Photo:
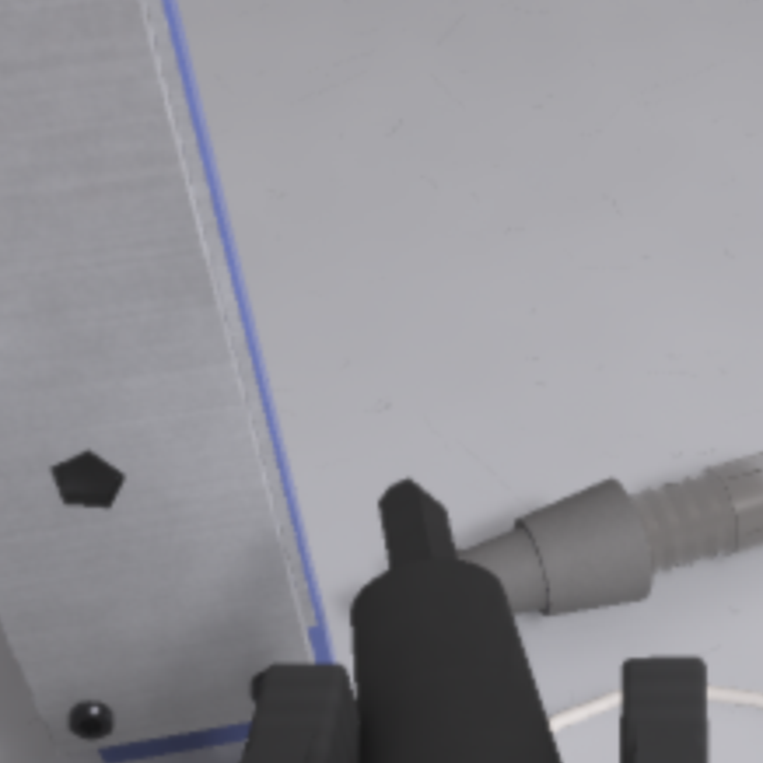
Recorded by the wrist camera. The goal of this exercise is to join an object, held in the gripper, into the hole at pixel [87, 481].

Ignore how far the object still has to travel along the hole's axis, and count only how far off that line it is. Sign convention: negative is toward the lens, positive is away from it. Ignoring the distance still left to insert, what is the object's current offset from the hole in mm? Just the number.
-13.5
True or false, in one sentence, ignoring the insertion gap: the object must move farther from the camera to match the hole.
True, it must move farther from the camera.
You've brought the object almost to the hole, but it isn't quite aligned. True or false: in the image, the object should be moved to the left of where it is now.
True
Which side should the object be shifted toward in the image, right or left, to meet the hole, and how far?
Left, 29.7 mm
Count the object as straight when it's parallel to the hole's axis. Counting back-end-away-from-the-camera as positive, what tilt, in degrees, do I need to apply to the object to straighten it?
-1.5 degrees
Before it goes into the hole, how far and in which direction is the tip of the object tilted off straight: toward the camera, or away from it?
1.5° toward the camera
